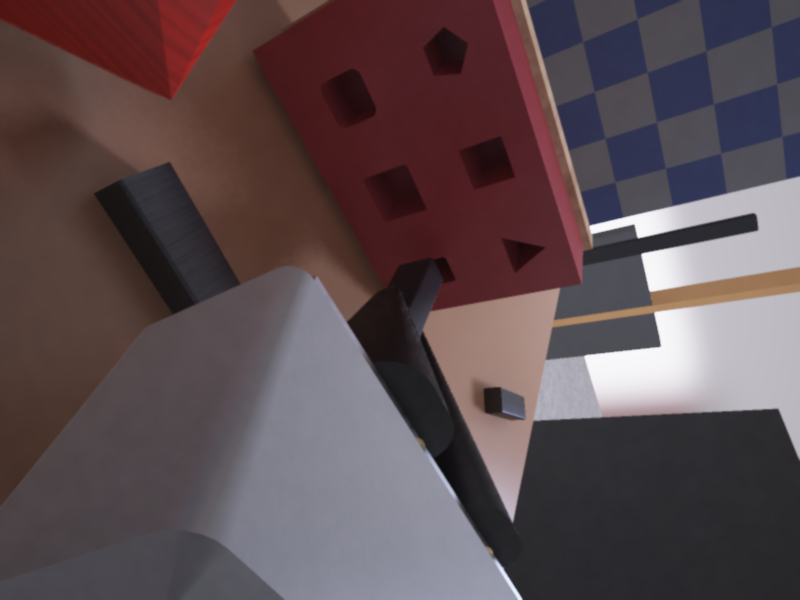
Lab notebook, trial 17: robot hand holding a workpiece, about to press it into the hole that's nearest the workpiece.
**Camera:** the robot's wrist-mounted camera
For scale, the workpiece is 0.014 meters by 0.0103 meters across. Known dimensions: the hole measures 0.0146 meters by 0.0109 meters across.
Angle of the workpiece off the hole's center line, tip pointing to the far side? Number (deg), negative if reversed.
0
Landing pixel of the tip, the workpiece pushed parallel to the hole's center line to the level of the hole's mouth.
(426, 260)
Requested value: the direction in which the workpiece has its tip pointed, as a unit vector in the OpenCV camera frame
[0.30, -0.61, 0.74]
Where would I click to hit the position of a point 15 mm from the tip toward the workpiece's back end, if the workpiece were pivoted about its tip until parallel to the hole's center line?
(408, 299)
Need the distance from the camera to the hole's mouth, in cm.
17.8 cm
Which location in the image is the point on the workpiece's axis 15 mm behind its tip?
(408, 299)
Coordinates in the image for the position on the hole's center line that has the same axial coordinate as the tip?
(427, 286)
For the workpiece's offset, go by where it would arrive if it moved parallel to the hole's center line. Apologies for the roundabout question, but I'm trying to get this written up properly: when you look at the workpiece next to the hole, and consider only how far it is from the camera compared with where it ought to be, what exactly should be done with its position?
Move it farther from the camera
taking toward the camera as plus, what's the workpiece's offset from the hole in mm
+4 mm
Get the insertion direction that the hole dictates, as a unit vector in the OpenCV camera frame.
[0.30, -0.61, 0.74]
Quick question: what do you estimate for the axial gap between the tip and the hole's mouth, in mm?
8 mm
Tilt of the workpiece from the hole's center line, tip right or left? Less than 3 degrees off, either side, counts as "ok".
ok
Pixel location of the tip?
(420, 273)
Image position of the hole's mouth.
(433, 272)
